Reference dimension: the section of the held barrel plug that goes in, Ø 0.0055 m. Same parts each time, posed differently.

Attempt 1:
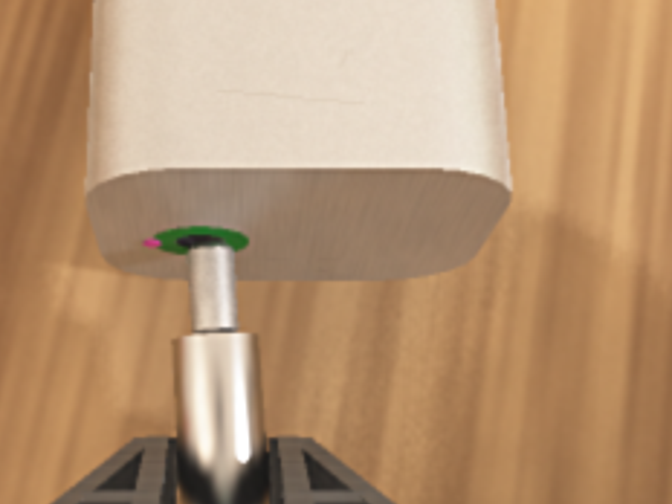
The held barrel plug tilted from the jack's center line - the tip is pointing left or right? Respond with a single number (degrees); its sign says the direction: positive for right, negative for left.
-4
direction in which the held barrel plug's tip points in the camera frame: [-0.06, -0.97, 0.23]

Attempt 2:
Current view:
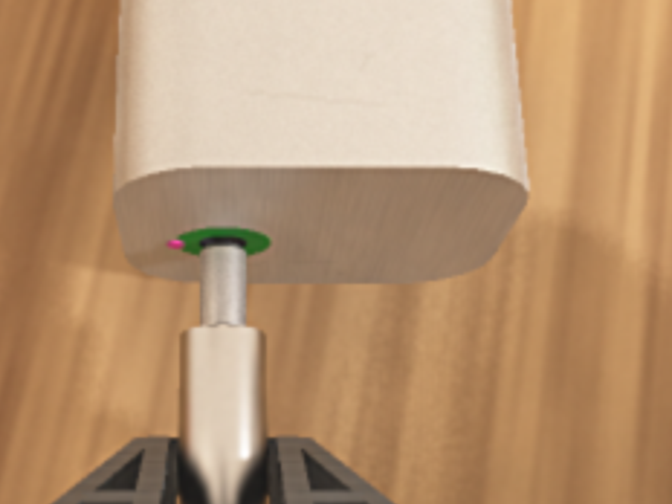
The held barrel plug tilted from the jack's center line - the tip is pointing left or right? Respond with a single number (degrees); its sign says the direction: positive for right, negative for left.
0
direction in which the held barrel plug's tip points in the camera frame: [0.00, -0.93, 0.37]

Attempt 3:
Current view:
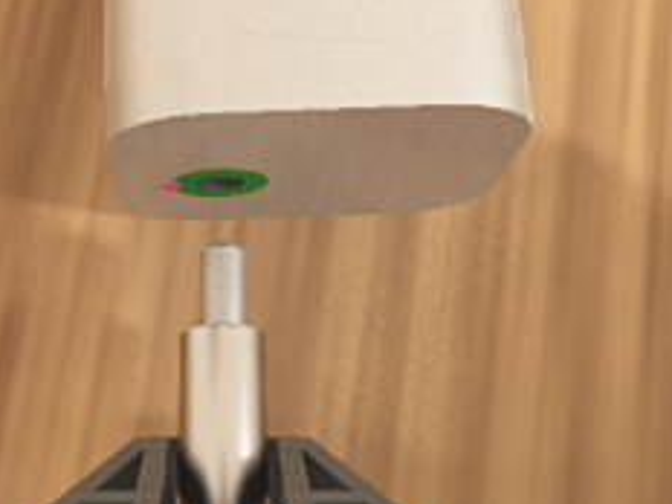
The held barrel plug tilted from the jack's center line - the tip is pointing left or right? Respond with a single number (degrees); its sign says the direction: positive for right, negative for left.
2
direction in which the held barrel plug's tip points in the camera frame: [0.00, -0.93, 0.37]

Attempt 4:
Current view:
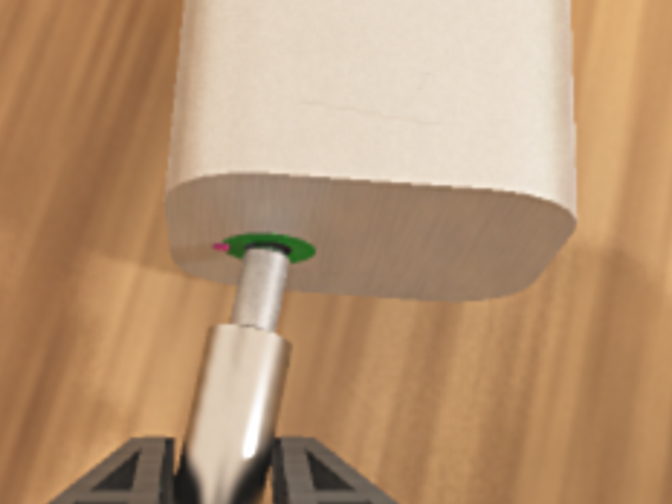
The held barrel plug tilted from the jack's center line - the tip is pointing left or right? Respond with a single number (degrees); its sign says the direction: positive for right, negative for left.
7
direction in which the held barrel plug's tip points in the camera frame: [0.20, -0.91, 0.37]

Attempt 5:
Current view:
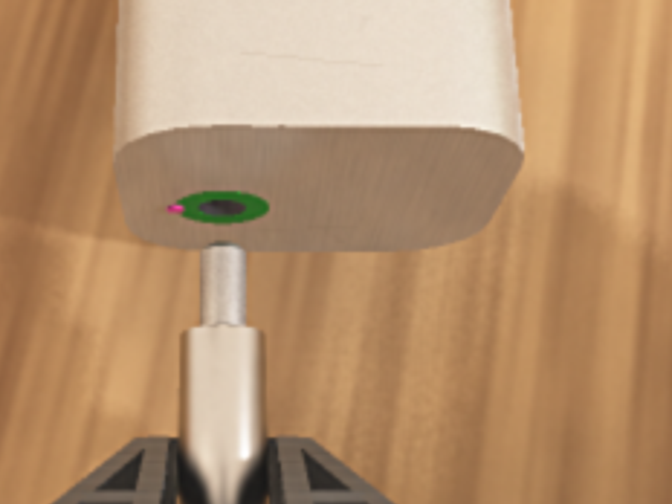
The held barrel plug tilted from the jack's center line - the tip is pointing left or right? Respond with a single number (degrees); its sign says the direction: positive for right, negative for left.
0
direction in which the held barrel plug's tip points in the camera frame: [0.00, -0.93, 0.37]

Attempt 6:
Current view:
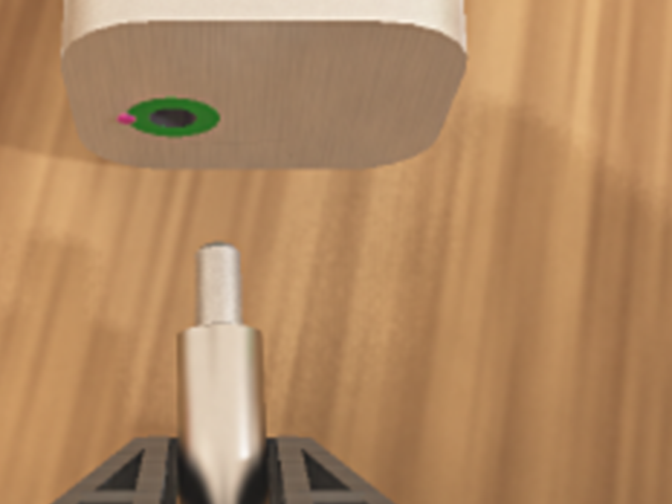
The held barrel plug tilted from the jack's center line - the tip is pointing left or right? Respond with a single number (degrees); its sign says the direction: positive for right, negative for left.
-1
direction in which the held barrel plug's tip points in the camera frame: [-0.03, -0.92, 0.38]

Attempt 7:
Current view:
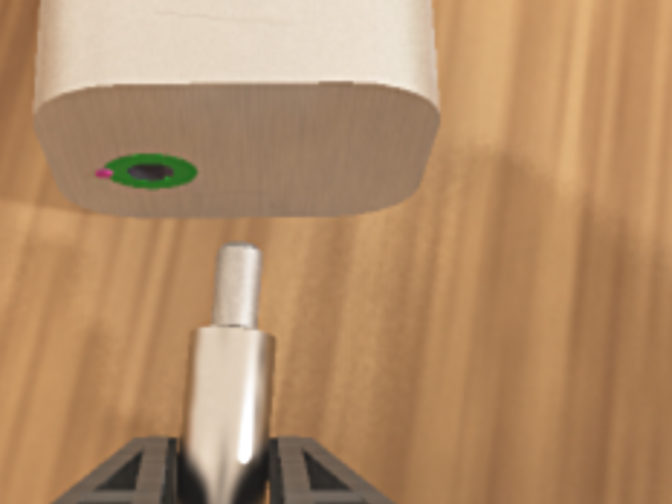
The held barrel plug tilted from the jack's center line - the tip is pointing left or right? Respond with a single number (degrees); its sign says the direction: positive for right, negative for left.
5
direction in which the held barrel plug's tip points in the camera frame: [0.08, -0.94, 0.34]

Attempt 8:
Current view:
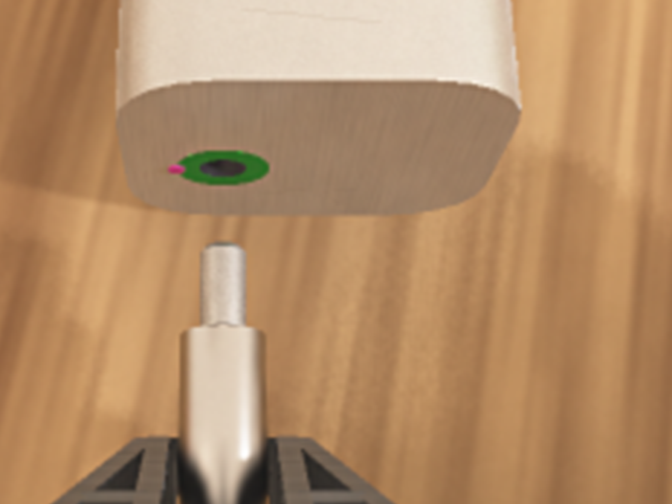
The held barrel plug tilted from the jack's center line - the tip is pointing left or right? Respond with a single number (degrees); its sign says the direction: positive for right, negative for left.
0
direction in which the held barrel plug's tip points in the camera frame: [0.00, -0.93, 0.37]
